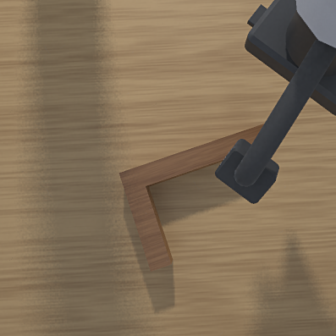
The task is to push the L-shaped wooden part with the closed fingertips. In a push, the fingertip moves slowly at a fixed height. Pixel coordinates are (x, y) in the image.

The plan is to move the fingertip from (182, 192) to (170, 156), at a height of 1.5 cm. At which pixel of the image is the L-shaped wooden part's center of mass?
(180, 182)

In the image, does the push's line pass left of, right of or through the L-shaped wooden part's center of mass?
Through it

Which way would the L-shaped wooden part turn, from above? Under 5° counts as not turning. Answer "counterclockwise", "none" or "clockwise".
none
